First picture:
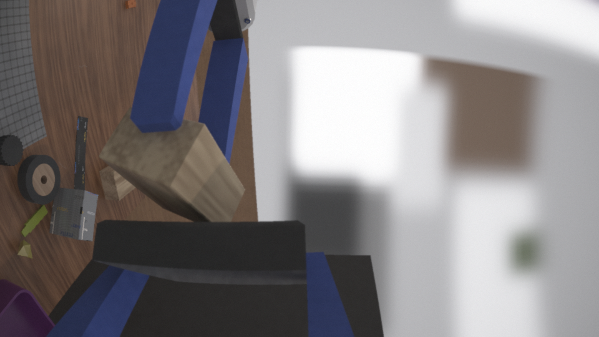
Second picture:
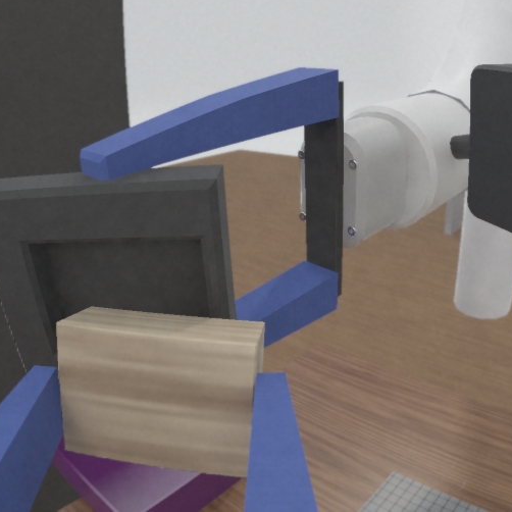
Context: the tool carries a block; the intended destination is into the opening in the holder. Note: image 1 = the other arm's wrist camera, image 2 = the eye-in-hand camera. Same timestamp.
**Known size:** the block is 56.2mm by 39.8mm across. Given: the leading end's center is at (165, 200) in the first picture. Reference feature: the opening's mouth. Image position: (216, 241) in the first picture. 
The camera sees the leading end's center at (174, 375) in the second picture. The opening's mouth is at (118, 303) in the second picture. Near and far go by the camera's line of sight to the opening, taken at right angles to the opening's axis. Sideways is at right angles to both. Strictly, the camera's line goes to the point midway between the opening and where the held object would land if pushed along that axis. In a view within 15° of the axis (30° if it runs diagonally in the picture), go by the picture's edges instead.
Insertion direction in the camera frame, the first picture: [0.02, 0.90, -0.43]
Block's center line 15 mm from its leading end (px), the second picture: (161, 391)
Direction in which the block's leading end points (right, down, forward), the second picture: [0.04, -0.04, 1.00]
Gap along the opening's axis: 13.5 mm
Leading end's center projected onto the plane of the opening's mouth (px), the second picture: (181, 349)
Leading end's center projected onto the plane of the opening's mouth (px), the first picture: (162, 230)
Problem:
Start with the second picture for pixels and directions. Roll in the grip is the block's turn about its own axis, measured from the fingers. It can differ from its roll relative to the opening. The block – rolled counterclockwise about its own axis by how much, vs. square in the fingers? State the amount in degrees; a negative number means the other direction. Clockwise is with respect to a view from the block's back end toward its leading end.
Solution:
-5
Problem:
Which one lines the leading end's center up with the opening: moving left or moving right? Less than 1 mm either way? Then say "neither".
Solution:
Left
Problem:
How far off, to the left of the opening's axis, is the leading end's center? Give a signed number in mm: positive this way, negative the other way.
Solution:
-25.3
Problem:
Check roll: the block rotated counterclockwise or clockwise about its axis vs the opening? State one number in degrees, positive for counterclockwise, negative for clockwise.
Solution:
-5
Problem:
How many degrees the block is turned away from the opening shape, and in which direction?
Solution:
5° clockwise
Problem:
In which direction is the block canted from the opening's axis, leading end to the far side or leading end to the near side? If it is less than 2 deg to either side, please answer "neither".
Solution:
Far side
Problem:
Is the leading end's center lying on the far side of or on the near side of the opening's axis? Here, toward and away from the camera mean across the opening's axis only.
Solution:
Far side
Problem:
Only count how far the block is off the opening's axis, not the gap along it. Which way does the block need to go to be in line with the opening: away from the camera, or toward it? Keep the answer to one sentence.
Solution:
It needs to go toward the camera.
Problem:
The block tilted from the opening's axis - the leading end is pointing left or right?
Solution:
Right
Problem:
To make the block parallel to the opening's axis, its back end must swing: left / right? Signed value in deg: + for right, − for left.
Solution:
11
